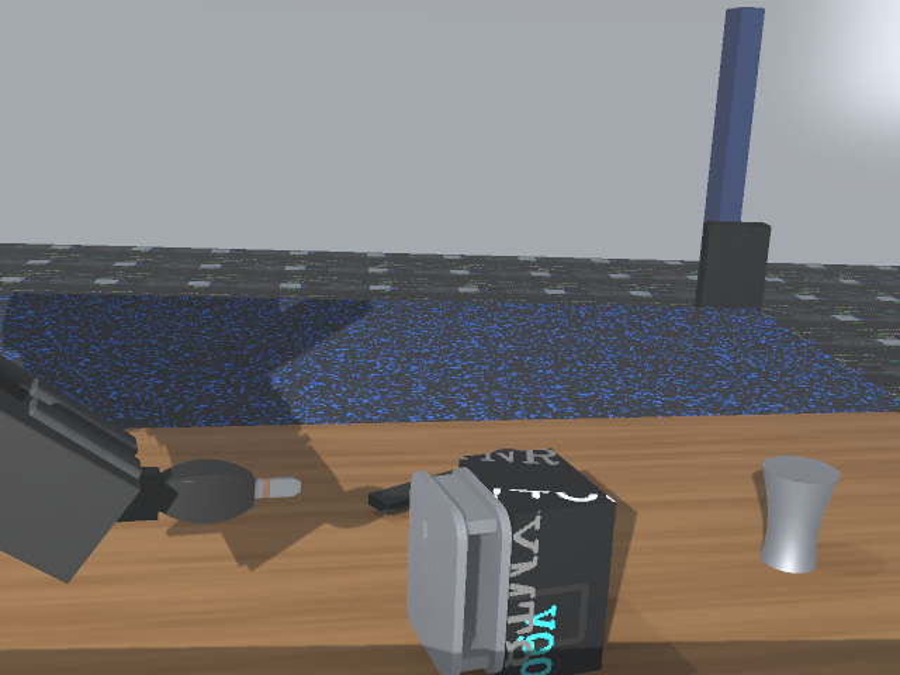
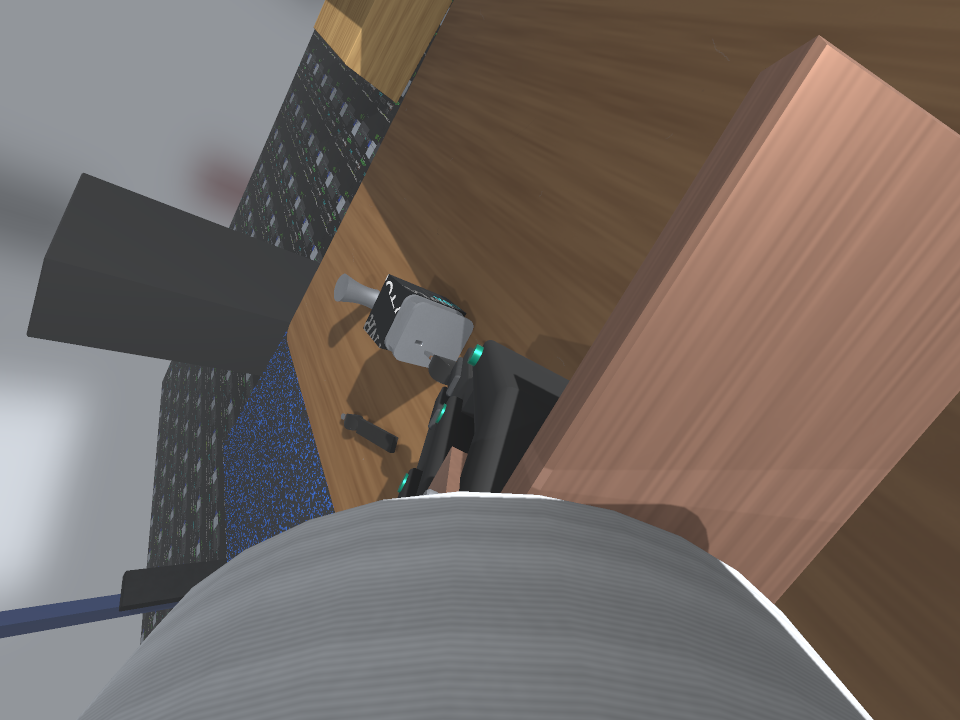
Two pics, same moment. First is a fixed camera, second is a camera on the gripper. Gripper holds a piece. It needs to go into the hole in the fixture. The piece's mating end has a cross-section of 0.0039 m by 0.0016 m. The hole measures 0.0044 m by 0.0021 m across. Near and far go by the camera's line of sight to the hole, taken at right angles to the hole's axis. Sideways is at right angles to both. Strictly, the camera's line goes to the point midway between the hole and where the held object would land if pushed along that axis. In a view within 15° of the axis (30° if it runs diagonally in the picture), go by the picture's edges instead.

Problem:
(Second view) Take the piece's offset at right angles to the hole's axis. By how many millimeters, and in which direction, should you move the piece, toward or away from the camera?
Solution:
17.9 mm away from the camera

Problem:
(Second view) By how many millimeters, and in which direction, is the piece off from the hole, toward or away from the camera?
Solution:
17.9 mm toward the camera

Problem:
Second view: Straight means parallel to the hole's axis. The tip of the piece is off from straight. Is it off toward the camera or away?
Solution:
away
